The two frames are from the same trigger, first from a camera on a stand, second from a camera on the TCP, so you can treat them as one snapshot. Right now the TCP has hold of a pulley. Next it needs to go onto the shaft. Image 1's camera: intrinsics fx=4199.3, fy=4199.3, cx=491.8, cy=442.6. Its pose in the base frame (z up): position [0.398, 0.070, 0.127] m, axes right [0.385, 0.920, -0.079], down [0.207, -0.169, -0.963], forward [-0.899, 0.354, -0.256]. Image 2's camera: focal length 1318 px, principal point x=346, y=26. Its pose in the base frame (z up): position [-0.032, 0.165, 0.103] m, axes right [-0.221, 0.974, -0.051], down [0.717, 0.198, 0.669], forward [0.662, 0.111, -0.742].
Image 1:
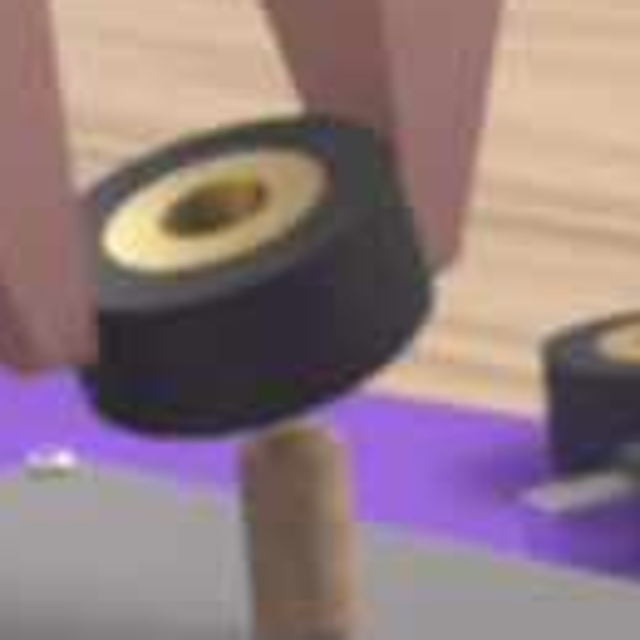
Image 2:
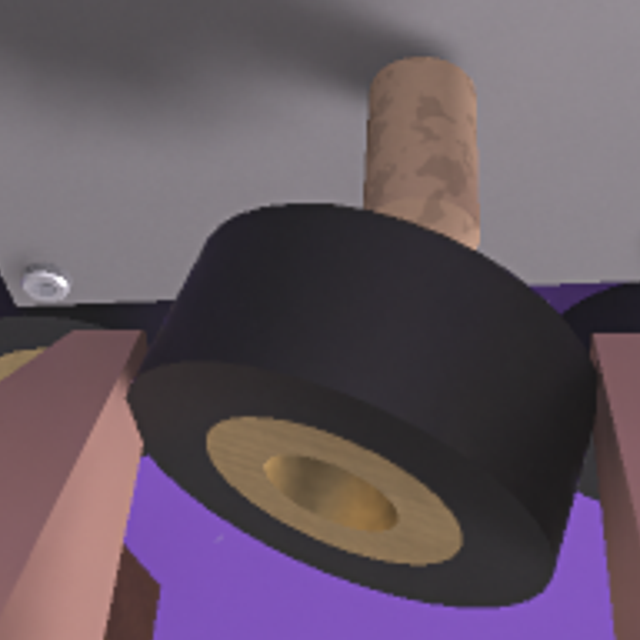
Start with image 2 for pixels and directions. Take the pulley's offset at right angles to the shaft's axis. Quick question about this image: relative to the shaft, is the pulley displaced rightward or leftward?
It's displaced leftward.
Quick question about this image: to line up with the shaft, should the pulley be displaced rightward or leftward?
It should be displaced rightward.
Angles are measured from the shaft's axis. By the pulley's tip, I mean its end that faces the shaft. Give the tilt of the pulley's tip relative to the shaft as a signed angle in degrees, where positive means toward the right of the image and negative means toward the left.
+18°
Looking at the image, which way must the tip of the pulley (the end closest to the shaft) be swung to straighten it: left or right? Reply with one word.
left
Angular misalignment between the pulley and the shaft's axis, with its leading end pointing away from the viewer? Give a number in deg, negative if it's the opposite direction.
-5
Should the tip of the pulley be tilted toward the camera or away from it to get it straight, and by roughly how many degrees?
Away from the camera, 5°
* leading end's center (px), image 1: x=261, y=343
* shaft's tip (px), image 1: x=288, y=424
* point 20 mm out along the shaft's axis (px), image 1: x=267, y=205
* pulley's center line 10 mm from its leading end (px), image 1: x=227, y=247
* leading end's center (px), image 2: x=395, y=330
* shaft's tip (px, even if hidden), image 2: x=420, y=255
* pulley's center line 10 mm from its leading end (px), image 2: x=350, y=443
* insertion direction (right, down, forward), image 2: [0.05, -0.67, 0.74]
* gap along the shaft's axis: 7.7 mm
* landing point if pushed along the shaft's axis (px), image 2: x=398, y=252
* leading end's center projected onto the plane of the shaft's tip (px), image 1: x=269, y=427
